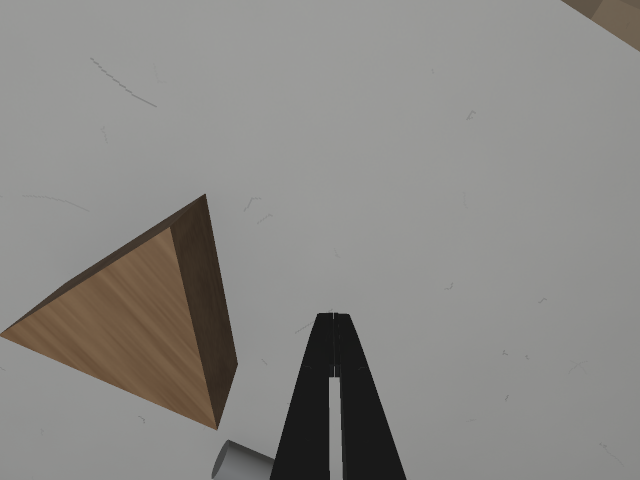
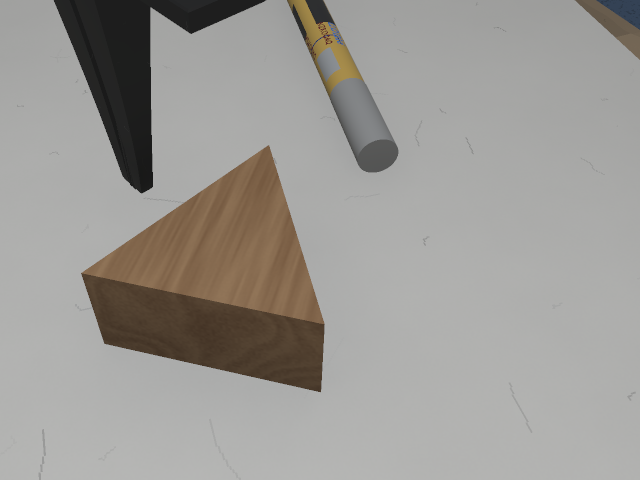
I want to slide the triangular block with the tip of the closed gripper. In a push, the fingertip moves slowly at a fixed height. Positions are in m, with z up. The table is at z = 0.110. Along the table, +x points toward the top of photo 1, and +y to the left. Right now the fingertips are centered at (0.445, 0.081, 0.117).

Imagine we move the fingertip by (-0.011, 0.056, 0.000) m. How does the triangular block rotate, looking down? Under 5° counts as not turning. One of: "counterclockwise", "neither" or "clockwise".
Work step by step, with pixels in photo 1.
The push goes from (333, 317) to (188, 341).
In photo 1, it goes mostly left.
The center of mass is at (152, 309). Projected to the push's height, it's at (163, 294).
The push's line passes below the center of mass.
Pushing left, below the center of mass, turns it clockwise.
Answer: clockwise

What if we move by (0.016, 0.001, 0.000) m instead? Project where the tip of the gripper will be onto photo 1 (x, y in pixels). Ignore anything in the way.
(331, 280)

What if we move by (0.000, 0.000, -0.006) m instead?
(333, 308)
